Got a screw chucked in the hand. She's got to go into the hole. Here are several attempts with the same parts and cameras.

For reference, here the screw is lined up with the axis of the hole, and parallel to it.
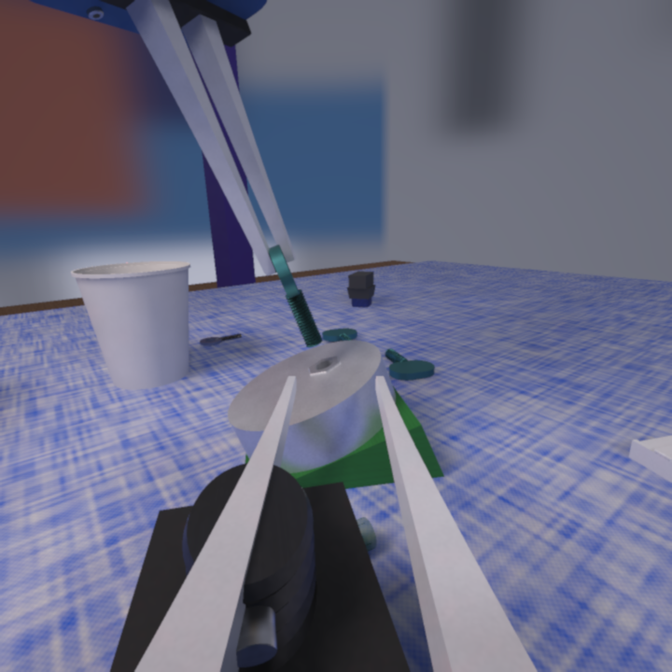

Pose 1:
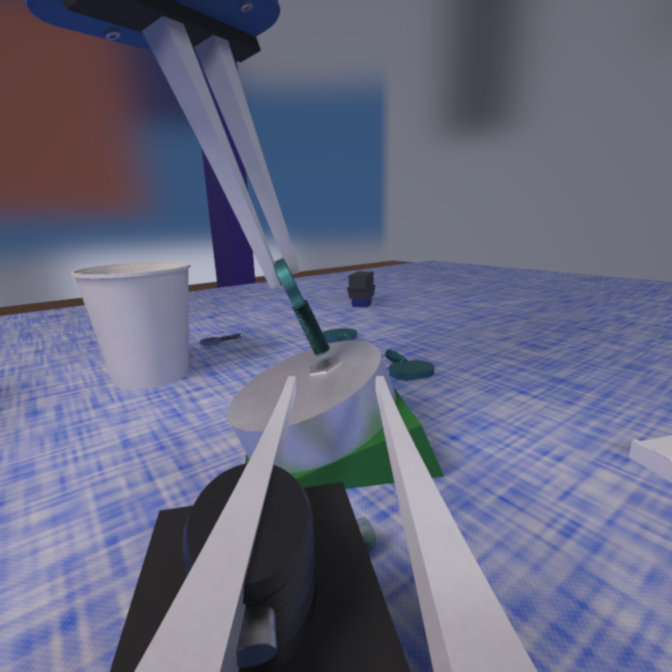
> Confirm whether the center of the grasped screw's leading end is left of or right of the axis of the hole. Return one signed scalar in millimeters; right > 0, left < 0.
+2
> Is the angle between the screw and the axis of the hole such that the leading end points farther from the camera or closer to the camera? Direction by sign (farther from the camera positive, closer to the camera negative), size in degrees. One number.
-1
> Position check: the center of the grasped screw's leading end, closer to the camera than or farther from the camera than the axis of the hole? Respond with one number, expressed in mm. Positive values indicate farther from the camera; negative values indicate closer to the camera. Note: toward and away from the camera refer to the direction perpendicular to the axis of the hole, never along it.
+3
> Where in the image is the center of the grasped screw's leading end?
(322, 351)
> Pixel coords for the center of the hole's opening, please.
(323, 364)

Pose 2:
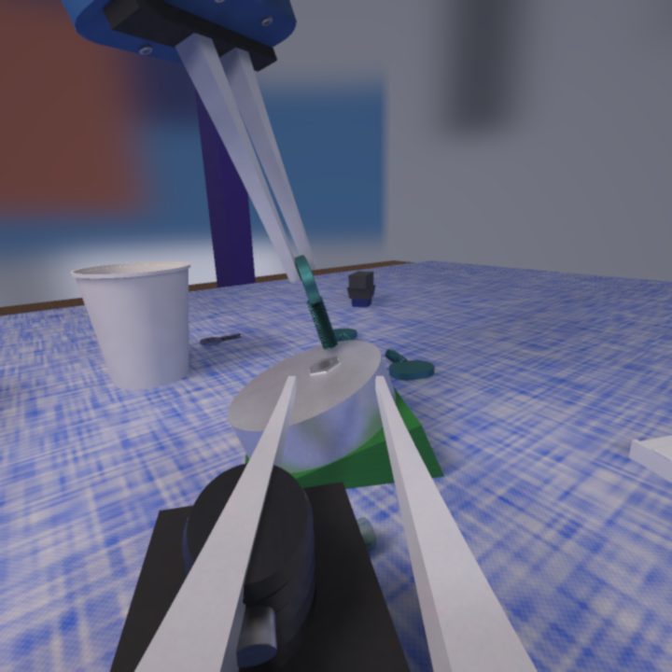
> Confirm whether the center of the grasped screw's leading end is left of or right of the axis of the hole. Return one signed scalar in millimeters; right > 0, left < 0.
+6
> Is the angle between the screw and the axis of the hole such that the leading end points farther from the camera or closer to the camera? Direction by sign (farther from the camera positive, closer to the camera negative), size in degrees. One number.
+1
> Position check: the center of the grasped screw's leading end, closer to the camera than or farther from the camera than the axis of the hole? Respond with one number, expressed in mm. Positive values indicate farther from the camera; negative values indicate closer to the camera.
+14
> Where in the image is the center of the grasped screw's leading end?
(330, 346)
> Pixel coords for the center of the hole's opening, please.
(323, 364)

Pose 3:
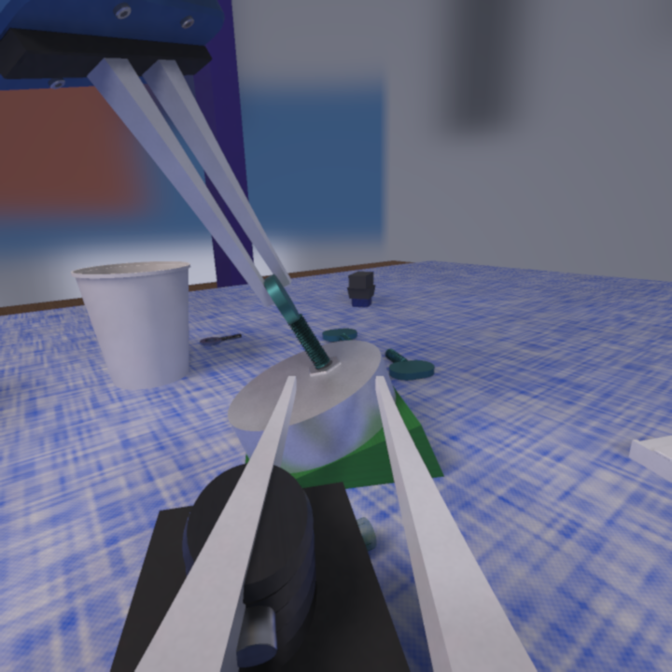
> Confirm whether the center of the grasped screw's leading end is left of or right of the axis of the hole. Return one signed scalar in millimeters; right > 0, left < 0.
0
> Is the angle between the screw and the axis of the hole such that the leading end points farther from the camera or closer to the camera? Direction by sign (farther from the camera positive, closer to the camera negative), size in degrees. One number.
-2
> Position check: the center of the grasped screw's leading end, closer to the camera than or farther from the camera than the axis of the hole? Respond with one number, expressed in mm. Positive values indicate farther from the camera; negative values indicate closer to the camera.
0
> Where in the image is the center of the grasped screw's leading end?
(322, 363)
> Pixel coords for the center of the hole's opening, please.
(323, 364)
